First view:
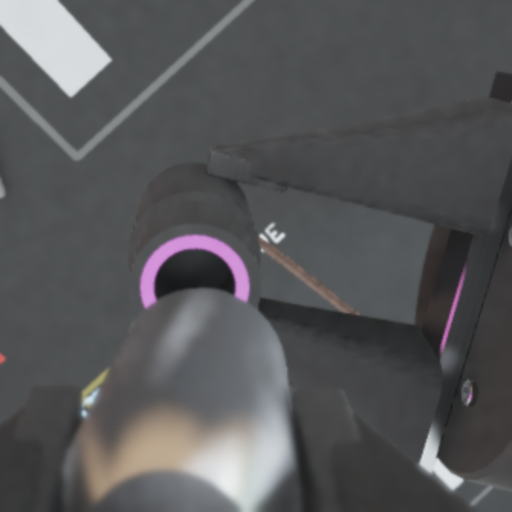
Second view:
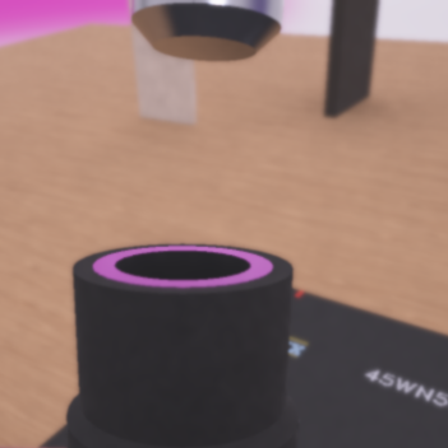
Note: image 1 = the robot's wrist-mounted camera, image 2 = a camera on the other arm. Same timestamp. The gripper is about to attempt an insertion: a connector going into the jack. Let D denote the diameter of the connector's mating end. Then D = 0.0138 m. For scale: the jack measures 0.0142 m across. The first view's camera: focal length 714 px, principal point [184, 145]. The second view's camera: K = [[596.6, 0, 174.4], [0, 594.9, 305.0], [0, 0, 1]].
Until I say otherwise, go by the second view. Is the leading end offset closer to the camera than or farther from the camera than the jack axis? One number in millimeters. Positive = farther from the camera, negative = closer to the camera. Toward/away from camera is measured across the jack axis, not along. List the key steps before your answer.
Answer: The second view: leading end at [204, 50], jack at [182, 264]
The first view: leading end at [208, 330], jack at [194, 287]
Let g be the gap along the axis, d the offset away from the second view's camera, and s the offset to the right in the second view
s ≈ 1.9 mm
In the second view it looks 19.7 mm out along the axis: 0.97 g + 0.22 d = 19.7
In the first view it looks 1.9 mm across the axis (right is positive): -0.97 d + 0.24 s = 1.9
Solving: g = 20.6 mm, d = -1.5 mm
=> -1.5
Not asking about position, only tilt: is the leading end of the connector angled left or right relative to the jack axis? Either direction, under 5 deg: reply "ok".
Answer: ok
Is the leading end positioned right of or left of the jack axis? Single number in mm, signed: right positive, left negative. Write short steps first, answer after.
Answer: Leading end at [204, 50], jack at [182, 264]
Gap along the axis ≈ 20.6 mm
Pushed straight in, it lands at [201, 267]
Its miss has a component of 18.7 px right
Scale that way ≈ 9.69 px/mm
Offset = 18.7 / 9.69 = 1.9 mm
=> 1.9
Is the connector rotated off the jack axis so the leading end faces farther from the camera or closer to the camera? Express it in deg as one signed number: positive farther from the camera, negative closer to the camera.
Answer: -6
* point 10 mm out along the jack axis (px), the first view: [195, 311]
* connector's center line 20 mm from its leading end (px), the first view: [198, 390]
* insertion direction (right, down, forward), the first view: [0.01, -0.18, 0.98]
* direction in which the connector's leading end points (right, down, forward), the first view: [0.09, -0.09, 0.99]
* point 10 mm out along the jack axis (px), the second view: [183, 166]
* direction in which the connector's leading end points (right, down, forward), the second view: [-0.07, 0.98, 0.19]
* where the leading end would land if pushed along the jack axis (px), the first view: [205, 278]
